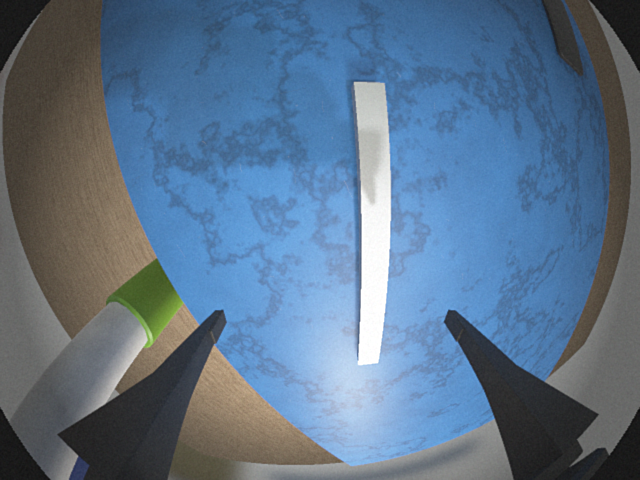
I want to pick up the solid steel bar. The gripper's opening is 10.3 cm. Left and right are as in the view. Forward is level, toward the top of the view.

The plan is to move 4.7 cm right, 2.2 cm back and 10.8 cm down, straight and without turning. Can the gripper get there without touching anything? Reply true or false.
false

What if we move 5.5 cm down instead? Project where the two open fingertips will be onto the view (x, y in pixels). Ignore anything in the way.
(255, 262) and (409, 265)

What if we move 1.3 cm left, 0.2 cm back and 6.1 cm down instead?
(240, 261) and (389, 264)

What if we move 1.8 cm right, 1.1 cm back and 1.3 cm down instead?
(270, 318) and (455, 313)

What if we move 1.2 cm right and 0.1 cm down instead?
(251, 315) and (464, 310)

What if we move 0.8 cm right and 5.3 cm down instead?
(265, 264) and (420, 265)

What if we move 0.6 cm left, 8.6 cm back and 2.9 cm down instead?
(257, 374) and (388, 375)

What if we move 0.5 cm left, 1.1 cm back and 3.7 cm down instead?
(242, 291) and (407, 294)

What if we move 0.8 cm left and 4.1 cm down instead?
(236, 272) and (404, 275)
